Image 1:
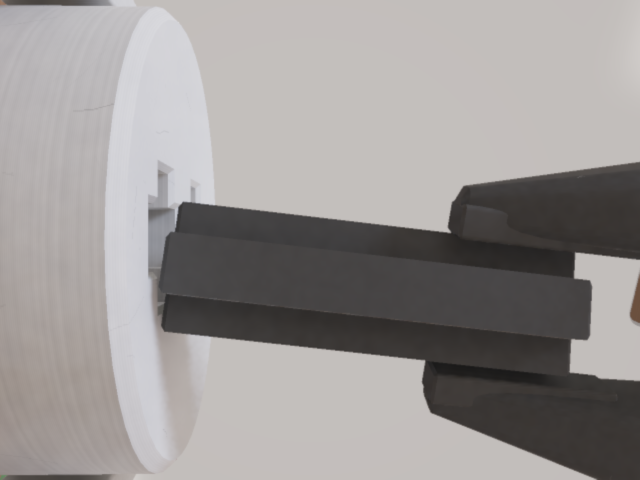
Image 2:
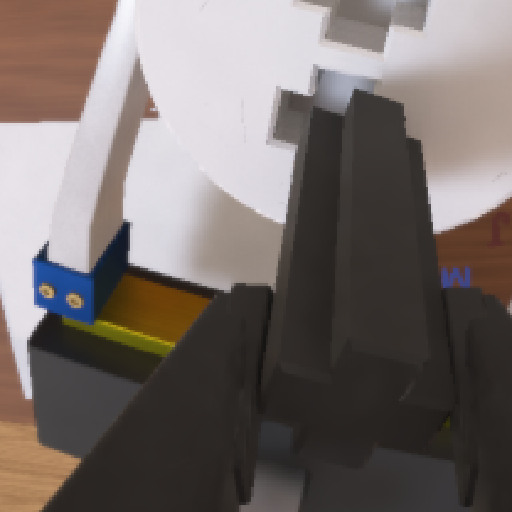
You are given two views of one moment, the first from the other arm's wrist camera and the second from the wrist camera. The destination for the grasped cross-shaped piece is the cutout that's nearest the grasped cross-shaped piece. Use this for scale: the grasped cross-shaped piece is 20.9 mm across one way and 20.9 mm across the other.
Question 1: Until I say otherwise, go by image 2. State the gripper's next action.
Swing the grasped cross-shaped piece's tail end 7° to the left, pivoting on its leading end. Turn it 8° anticlockwise, as seen from its tail end. Shift the grasped cross-shaped piece 4.9 mm to the left. Then push it straight in.
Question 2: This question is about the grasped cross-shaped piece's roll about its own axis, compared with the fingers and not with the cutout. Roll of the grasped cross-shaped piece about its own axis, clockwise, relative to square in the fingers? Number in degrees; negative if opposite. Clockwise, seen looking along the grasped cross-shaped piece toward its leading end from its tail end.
19
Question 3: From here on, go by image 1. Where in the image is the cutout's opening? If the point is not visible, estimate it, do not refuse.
(166, 237)
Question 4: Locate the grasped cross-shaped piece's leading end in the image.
(174, 267)
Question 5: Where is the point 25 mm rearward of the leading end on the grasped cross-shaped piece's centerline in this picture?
(323, 284)
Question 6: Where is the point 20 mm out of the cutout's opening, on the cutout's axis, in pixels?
(286, 237)
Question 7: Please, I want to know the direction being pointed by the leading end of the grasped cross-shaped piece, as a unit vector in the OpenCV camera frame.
[-0.99, -0.12, -0.03]
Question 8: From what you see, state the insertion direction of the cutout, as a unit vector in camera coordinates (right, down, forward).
[-1.00, 0.00, -0.02]
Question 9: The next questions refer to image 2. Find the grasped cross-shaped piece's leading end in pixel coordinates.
(358, 142)
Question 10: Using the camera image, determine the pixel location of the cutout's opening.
(334, 131)
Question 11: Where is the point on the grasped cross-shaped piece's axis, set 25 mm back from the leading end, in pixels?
(357, 217)
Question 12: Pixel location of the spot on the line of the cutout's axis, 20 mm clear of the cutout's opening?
(316, 184)
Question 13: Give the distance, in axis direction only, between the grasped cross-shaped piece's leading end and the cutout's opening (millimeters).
1.3
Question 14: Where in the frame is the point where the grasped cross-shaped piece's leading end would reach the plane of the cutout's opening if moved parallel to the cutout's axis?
(359, 139)
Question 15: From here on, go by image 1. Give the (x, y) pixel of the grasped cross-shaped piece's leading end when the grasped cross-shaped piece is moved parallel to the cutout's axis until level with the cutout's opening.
(166, 267)
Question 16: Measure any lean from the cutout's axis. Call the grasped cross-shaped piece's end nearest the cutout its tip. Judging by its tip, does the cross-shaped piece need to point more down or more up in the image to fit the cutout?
down
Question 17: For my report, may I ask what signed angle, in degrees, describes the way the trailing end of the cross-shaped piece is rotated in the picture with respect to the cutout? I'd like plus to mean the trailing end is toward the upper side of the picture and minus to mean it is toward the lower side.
-7°
